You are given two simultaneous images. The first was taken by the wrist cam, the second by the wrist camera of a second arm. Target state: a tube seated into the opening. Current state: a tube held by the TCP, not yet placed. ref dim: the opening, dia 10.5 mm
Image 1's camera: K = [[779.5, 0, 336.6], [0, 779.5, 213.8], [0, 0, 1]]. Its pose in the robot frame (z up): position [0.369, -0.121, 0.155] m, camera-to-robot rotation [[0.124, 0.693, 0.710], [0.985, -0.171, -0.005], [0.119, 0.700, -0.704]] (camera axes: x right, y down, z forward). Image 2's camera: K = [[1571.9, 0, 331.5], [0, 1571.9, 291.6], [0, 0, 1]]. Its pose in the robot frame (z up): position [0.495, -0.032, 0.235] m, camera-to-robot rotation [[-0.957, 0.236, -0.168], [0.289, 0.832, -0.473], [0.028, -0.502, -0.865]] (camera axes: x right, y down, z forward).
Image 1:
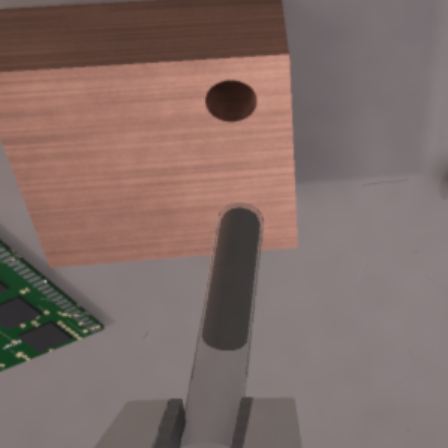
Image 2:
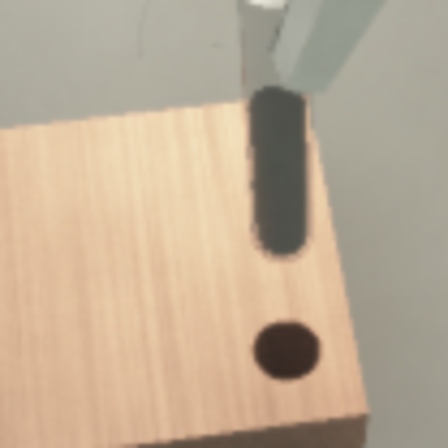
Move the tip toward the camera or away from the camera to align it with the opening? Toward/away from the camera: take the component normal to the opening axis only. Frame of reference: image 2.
Away

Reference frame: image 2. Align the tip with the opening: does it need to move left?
No

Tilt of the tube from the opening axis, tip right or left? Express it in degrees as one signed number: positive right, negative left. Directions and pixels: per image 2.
1

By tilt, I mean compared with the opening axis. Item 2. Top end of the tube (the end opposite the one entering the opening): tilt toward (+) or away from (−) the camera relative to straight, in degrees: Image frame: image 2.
-7°

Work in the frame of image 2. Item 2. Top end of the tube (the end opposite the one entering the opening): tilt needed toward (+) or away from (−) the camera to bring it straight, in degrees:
7°
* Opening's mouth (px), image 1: (231, 101)
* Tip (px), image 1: (241, 217)
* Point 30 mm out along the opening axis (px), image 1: (235, 202)
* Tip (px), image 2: (282, 241)
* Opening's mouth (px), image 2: (287, 350)
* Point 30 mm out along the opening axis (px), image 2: (287, 246)
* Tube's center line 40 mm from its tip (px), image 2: (274, 18)
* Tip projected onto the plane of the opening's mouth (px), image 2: (282, 356)
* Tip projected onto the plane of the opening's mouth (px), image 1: (236, 104)

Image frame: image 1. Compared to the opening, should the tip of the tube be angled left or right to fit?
Left.

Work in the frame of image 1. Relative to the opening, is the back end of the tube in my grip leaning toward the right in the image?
No

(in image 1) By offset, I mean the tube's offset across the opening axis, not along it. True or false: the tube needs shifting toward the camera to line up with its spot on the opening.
True

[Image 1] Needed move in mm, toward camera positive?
0.9 mm
